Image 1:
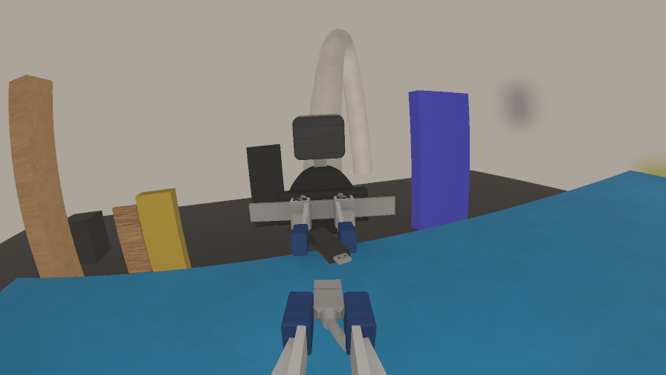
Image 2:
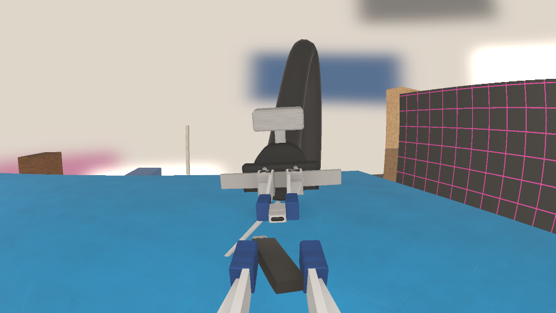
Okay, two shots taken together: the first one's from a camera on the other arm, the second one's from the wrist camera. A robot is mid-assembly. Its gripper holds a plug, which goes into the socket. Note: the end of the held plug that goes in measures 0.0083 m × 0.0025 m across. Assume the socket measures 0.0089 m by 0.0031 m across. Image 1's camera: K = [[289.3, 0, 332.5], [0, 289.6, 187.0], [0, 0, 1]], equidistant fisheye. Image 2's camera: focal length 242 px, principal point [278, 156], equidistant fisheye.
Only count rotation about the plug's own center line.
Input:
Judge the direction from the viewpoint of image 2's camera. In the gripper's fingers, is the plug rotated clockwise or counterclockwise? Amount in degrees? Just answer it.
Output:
6.2° clockwise

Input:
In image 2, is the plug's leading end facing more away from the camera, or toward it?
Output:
Away
